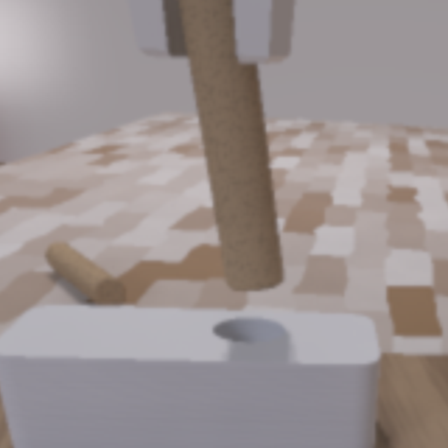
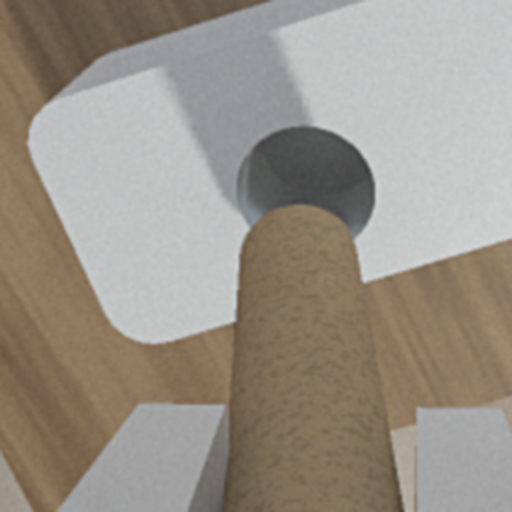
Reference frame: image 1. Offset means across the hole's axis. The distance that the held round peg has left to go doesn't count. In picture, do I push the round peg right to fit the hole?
No

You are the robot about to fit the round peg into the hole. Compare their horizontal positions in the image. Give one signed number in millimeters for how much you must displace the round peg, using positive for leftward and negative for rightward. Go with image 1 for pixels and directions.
+2 mm

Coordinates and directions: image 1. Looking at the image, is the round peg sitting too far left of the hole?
No

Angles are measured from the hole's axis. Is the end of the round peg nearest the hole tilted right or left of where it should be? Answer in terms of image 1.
right

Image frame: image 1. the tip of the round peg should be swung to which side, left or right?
left

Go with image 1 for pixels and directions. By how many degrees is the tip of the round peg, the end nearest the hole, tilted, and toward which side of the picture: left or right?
7° to the right

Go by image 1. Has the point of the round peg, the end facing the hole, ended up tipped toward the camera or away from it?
Toward the camera

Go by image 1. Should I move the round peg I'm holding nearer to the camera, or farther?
I should move it nearer.

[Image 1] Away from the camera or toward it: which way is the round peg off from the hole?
away

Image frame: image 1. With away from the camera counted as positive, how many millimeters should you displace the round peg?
-4 mm
